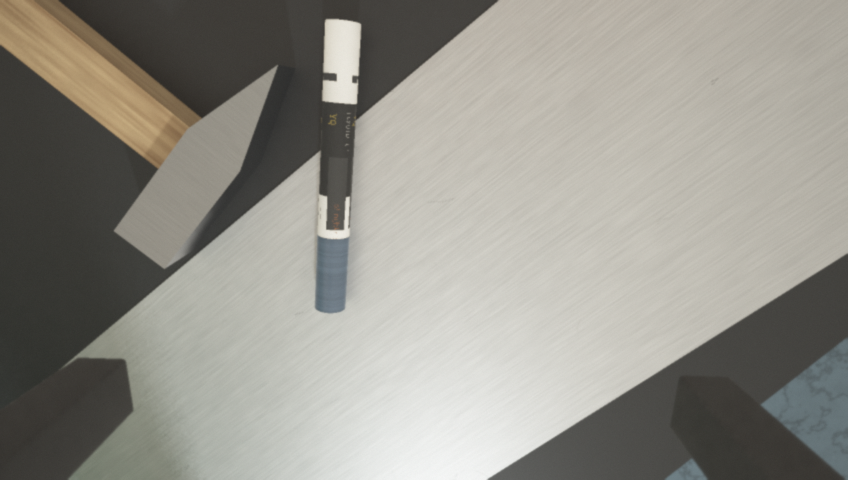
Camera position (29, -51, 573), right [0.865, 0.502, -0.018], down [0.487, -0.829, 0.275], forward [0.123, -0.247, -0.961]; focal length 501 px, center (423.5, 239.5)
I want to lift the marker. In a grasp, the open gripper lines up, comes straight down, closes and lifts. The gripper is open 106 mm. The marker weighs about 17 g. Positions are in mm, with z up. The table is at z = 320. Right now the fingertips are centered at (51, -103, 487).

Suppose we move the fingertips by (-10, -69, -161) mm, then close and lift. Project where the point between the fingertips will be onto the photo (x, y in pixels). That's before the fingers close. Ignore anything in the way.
(339, 311)

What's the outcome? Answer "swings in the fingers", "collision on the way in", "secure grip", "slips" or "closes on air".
slips

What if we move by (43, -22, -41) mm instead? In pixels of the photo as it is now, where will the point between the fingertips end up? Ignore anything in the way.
(499, 435)

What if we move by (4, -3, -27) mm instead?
(415, 350)

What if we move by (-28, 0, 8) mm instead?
(257, 349)

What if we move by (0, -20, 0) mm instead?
(351, 469)
